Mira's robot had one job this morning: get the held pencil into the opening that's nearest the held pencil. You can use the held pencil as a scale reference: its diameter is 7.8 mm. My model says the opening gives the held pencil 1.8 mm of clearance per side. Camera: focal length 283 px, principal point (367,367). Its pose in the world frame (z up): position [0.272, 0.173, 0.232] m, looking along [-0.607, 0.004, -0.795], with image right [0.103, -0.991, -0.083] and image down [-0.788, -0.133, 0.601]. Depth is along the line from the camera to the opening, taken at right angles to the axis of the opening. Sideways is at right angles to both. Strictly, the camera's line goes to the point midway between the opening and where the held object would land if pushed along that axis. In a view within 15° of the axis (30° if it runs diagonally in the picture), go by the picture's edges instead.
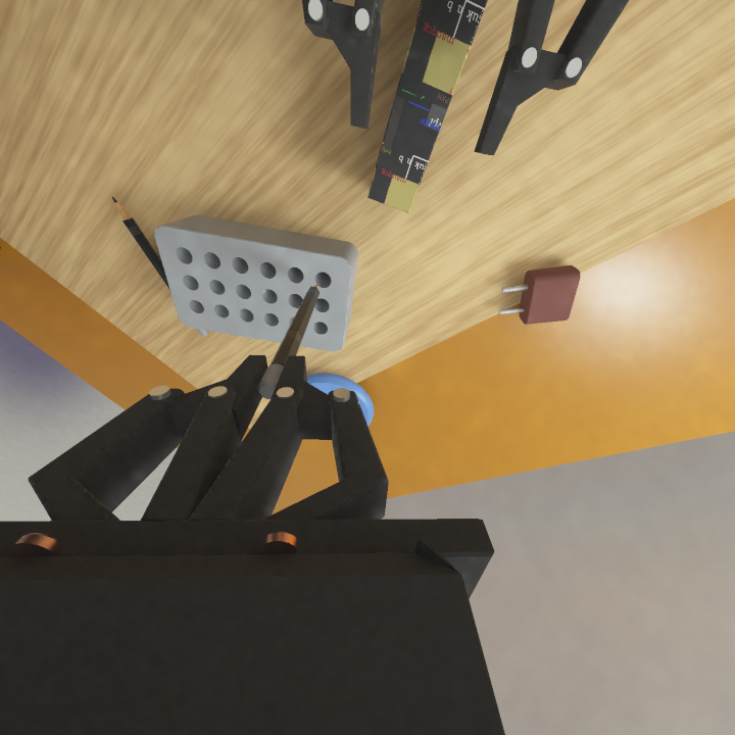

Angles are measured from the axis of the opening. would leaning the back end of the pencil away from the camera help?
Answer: yes

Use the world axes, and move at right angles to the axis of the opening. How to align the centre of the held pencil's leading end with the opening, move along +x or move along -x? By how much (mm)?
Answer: 1 mm +x

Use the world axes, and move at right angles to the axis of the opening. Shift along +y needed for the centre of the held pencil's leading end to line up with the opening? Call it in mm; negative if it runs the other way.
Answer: -3

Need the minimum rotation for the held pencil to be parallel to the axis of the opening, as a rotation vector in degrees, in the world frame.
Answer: [-6, -6, 0]

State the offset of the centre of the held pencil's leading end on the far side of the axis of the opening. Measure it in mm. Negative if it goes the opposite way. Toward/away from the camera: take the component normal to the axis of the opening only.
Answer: +3

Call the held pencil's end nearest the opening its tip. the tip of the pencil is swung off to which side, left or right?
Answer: left

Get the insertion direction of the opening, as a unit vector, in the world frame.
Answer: [0.00, 0.00, -1.00]
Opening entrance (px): (323,280)
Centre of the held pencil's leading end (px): (316,285)
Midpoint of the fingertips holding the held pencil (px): (279,368)
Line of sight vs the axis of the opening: 24°
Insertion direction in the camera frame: [0.08, -0.60, 0.79]
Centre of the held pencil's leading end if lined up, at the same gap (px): (321,283)
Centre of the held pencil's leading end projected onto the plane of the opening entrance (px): (318,281)
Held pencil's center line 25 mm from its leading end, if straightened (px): (307,300)
